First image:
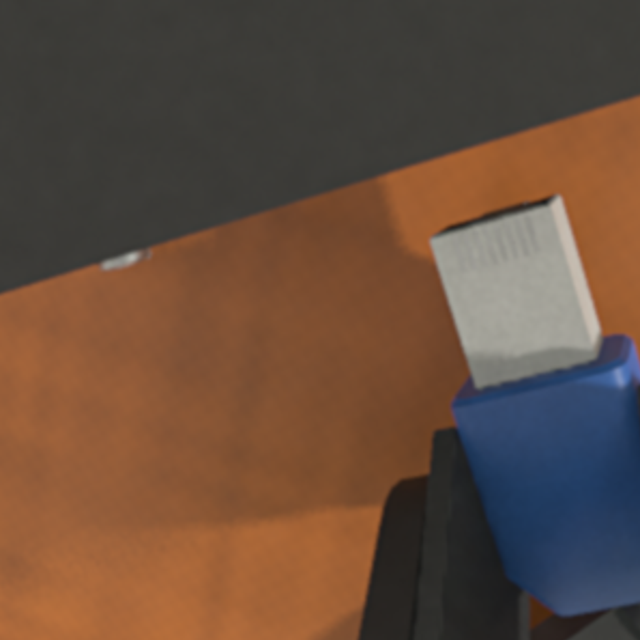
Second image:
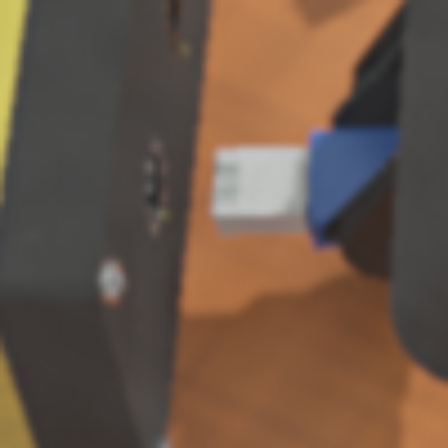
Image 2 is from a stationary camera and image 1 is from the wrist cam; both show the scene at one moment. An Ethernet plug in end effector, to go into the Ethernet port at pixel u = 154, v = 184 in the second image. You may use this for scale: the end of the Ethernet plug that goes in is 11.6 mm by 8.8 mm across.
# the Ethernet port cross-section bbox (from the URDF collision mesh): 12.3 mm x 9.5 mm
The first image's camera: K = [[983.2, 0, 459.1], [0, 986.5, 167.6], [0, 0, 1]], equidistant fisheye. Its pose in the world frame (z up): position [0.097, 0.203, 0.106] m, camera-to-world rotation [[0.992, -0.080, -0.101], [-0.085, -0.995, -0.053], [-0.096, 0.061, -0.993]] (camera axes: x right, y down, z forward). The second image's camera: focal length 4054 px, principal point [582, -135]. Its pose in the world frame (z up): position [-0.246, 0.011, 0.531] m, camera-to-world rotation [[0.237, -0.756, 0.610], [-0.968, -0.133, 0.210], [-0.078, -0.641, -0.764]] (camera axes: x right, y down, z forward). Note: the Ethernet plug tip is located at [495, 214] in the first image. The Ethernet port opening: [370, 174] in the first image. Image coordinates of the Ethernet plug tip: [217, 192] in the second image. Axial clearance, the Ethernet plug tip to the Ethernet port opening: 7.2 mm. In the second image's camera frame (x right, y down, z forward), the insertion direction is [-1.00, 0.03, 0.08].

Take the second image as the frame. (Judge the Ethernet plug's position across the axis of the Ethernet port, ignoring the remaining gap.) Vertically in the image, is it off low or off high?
Low
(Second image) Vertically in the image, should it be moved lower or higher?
Higher
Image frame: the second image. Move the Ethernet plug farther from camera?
No
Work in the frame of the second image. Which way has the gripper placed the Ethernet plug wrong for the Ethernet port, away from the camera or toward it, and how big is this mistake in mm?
Away from the camera, 15.0 mm.
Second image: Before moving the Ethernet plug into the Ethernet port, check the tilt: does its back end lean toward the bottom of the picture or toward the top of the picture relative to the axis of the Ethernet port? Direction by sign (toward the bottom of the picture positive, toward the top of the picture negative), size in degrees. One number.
0
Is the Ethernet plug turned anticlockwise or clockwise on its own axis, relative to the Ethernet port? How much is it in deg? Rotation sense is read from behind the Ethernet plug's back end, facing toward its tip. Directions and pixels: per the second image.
8° anticlockwise
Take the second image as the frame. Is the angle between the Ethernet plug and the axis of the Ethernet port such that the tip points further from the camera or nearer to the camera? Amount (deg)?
0°
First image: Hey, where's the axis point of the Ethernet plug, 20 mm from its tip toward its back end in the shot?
[556, 413]
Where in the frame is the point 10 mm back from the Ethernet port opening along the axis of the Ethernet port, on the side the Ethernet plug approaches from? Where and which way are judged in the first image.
[407, 292]
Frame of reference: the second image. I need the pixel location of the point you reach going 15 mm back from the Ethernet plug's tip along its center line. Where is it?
[311, 189]
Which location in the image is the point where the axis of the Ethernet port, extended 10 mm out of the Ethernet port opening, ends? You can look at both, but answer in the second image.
[219, 182]
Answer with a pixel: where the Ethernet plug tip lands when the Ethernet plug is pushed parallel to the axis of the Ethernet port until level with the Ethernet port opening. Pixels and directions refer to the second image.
[172, 193]
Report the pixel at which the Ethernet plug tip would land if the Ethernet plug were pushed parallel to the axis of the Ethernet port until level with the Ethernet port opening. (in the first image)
[472, 140]
